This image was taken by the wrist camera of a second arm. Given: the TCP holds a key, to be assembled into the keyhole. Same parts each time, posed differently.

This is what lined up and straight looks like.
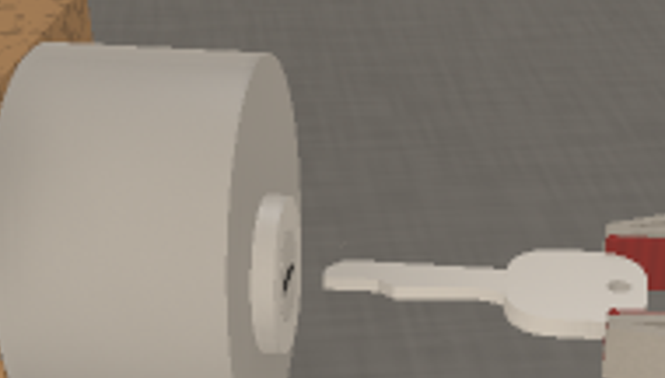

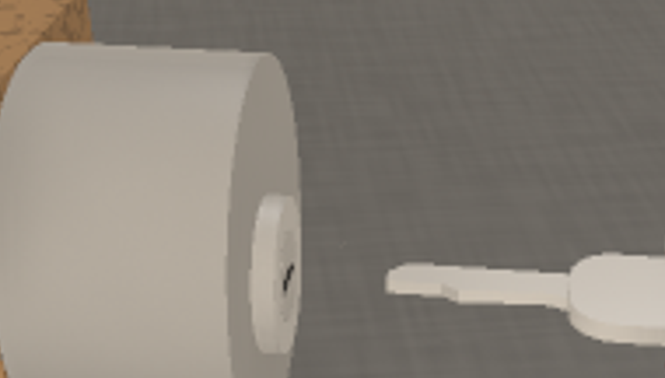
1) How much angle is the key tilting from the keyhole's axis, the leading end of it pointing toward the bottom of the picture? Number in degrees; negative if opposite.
0

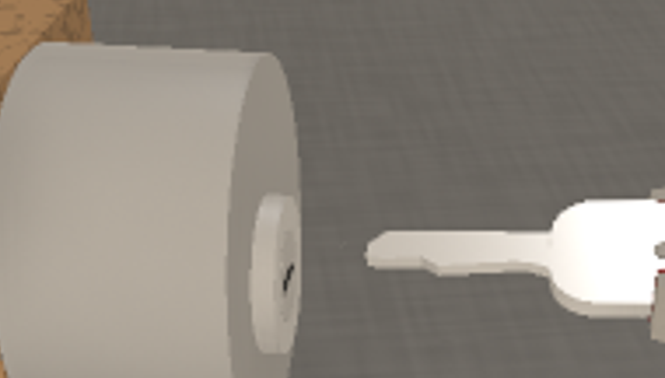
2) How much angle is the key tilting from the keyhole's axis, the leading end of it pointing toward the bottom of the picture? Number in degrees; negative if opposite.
3

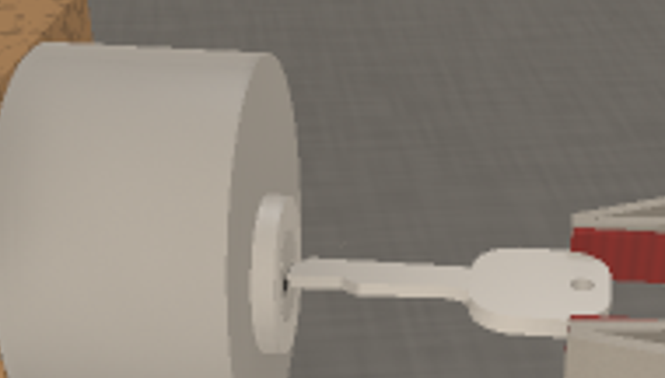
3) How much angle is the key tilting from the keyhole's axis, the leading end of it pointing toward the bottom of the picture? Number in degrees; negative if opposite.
0

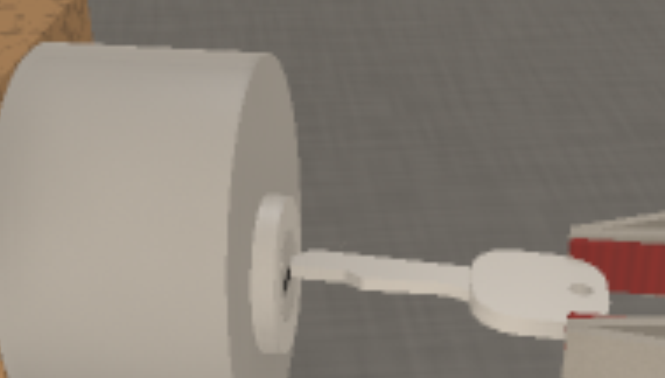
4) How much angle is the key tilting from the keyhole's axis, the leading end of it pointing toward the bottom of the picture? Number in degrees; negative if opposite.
-3

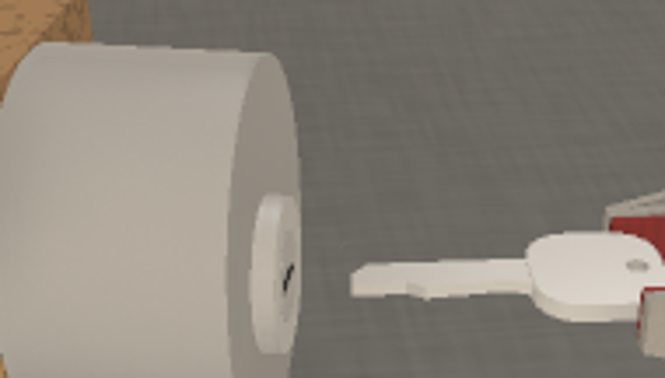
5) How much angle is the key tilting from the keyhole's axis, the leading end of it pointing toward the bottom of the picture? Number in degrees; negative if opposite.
5
